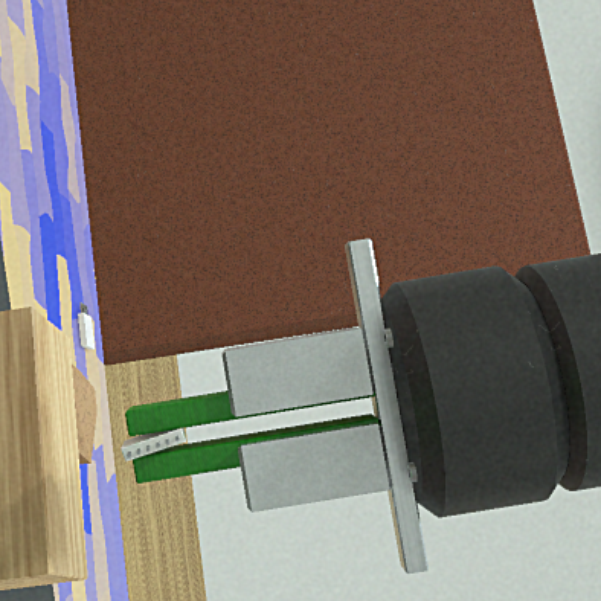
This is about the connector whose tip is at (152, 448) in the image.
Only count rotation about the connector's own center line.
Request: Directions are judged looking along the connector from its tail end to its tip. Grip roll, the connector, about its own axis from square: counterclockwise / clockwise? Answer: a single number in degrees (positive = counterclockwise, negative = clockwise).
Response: -9
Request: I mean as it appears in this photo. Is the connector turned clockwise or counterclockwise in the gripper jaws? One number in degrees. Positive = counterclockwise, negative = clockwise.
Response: +9
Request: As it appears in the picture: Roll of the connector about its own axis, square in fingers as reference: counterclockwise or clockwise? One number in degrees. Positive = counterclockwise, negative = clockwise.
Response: +9
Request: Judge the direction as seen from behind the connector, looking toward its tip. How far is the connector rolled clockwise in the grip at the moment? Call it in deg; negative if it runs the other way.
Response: +9
